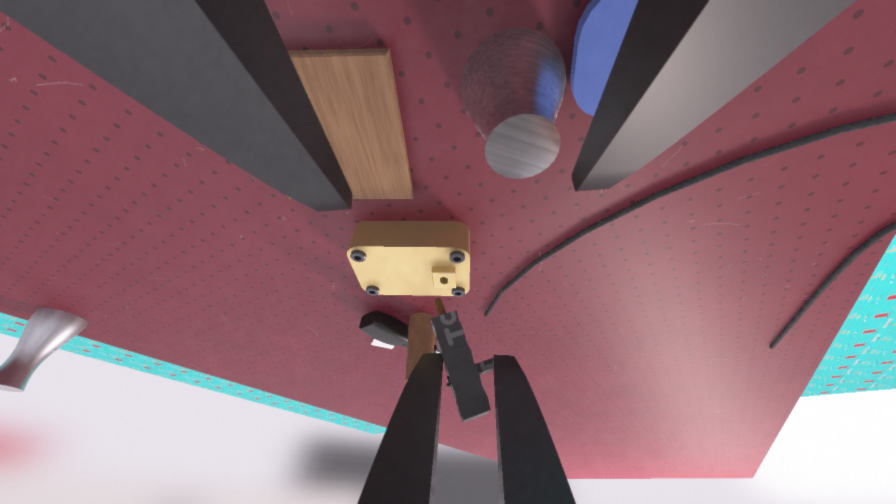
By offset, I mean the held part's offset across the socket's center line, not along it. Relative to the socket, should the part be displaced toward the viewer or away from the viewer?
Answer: Away from the viewer
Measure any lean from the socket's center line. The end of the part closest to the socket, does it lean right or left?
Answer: It leans left.
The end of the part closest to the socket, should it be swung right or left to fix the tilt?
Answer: It should be swung right.
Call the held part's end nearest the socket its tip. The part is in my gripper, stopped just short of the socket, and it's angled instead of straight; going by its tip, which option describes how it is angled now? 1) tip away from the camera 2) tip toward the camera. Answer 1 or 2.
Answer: 2
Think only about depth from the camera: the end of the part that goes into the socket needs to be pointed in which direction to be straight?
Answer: Away from the camera
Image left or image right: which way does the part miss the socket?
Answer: Image left
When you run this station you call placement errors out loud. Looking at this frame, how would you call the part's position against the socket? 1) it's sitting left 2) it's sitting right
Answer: 1
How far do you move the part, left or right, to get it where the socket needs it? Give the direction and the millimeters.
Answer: 2.2 mm right
